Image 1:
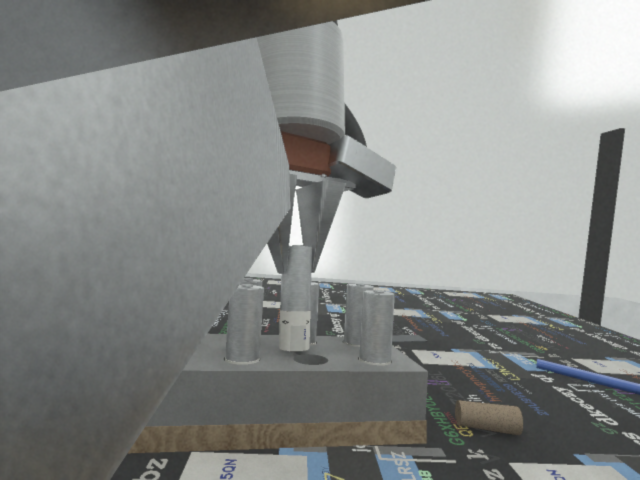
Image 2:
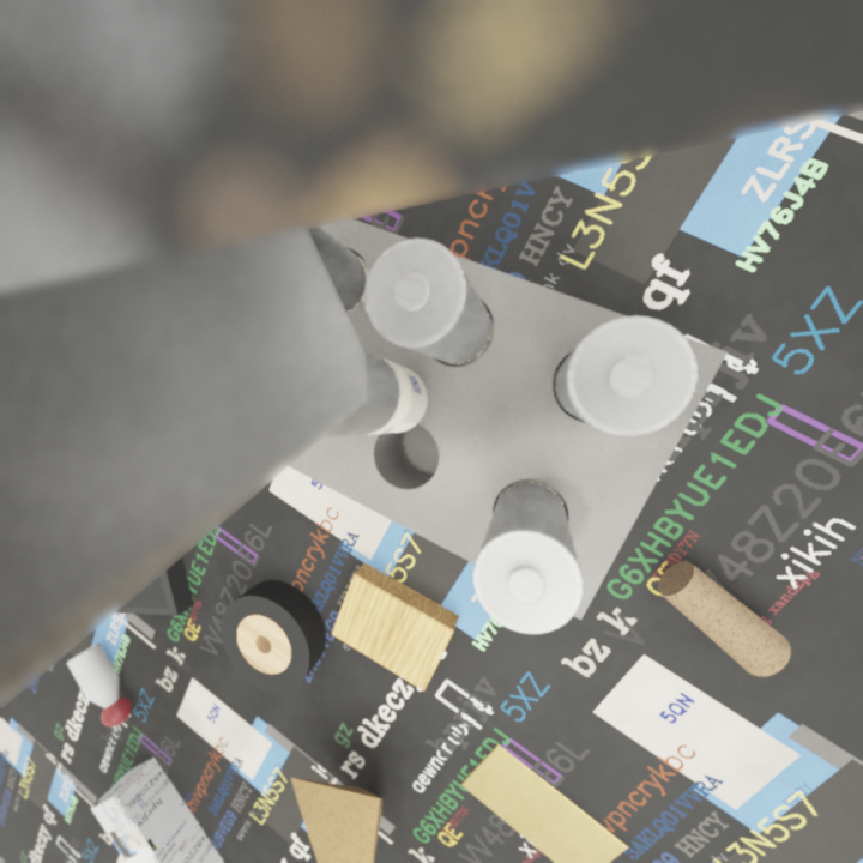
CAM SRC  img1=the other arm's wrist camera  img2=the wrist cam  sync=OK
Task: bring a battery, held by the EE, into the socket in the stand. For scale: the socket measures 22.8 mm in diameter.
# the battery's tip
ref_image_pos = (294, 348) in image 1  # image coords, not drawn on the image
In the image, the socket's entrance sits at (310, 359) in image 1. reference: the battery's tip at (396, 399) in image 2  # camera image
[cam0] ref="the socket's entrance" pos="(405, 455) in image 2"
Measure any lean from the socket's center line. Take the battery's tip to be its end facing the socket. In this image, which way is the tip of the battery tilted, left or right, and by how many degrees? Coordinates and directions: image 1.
Right, 2 degrees
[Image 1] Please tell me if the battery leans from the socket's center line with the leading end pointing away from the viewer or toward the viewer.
Toward
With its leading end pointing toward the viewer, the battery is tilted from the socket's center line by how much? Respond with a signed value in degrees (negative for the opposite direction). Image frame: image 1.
+3
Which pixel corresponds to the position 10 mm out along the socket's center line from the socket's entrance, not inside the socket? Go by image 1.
(311, 343)
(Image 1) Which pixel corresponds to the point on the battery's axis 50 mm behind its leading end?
(296, 275)
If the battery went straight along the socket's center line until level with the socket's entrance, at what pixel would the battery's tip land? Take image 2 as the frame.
(398, 399)
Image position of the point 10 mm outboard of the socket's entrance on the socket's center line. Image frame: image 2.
(395, 460)
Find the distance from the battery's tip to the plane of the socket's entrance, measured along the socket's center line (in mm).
2.4 mm
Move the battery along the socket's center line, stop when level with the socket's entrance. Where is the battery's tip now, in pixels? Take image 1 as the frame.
(293, 352)
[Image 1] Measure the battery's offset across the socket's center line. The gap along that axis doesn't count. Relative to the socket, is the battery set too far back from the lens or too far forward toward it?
Too far back from the lens, 14.5 mm.
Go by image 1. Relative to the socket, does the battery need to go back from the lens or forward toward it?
Forward toward the lens, 14.5 mm.
